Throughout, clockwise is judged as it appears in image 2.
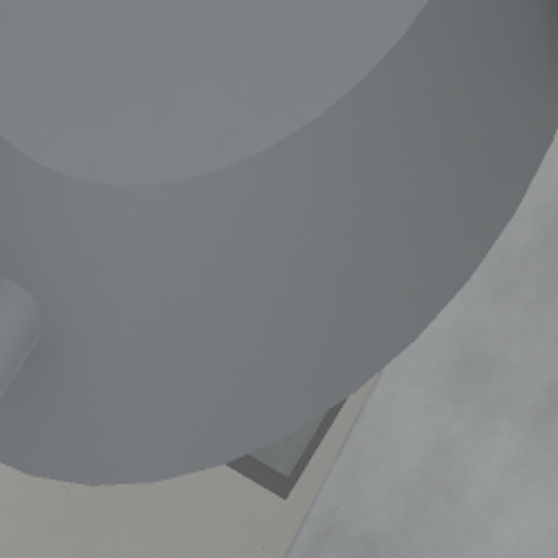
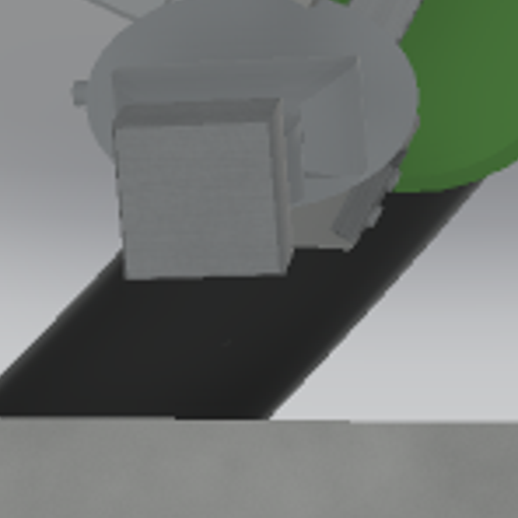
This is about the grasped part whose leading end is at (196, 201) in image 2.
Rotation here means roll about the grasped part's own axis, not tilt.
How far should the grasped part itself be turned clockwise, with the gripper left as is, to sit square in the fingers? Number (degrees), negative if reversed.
31
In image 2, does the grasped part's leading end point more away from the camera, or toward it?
Toward
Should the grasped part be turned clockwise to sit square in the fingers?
Yes
